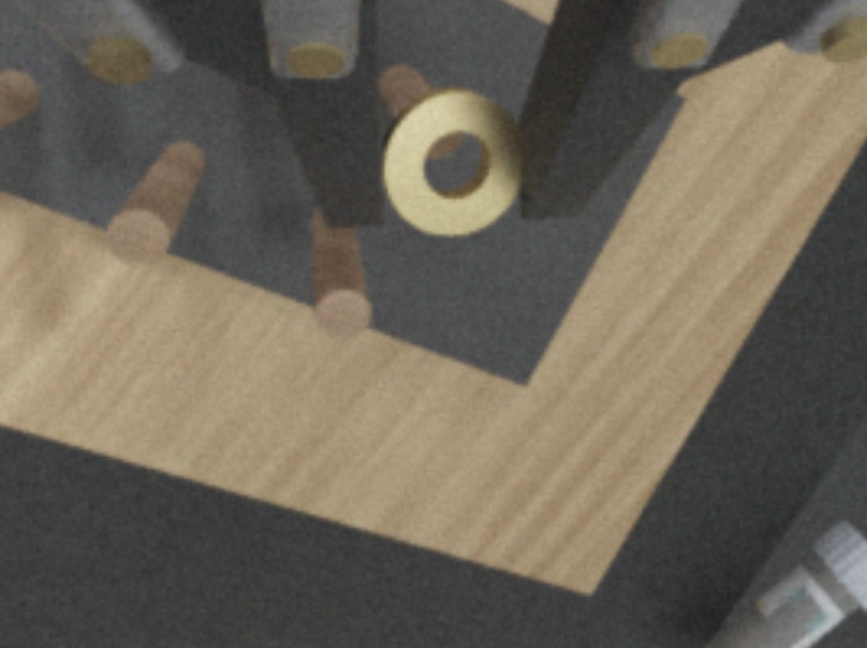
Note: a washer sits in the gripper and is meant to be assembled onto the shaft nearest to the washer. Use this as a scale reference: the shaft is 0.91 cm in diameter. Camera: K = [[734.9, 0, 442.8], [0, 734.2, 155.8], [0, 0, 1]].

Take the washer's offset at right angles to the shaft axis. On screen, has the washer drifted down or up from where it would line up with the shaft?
Down
